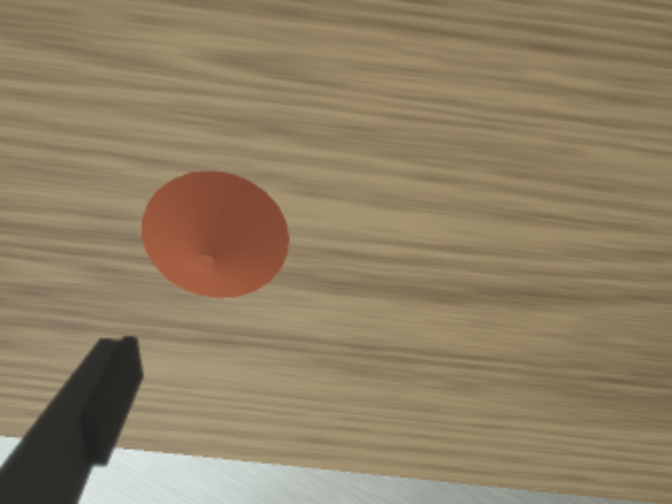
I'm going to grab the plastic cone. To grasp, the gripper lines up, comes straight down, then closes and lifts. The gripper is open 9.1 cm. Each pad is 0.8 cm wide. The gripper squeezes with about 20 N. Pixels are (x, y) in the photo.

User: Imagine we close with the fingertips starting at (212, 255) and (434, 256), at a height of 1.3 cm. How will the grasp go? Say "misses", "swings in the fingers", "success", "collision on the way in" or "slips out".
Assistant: collision on the way in
